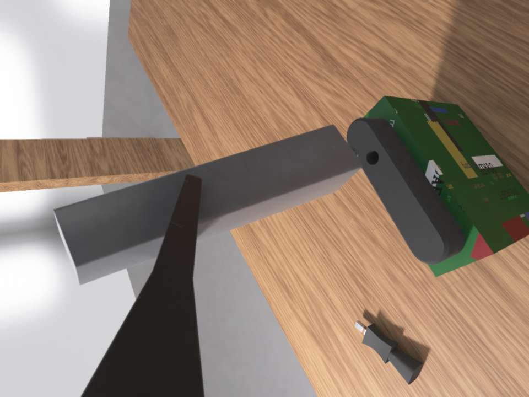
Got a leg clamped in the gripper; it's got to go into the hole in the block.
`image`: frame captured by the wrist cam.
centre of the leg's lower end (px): (354, 152)
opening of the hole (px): (372, 157)
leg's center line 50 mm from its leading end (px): (276, 178)
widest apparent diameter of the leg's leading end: 12 px
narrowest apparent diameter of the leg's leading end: 10 px
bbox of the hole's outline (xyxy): [366, 150, 378, 165]
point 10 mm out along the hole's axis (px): (359, 158)
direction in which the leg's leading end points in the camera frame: [0.78, -0.29, 0.56]
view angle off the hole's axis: 35.6 degrees
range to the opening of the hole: 17.3 cm
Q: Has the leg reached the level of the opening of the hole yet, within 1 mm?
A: no
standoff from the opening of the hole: 11.2 mm
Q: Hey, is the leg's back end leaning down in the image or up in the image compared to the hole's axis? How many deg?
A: down, 10.3 degrees
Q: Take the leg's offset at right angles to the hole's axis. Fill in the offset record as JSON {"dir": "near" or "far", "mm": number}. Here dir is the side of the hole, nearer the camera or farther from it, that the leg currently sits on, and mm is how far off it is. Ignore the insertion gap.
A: {"dir": "far", "mm": 2.5}
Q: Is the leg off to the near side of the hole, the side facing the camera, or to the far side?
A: far
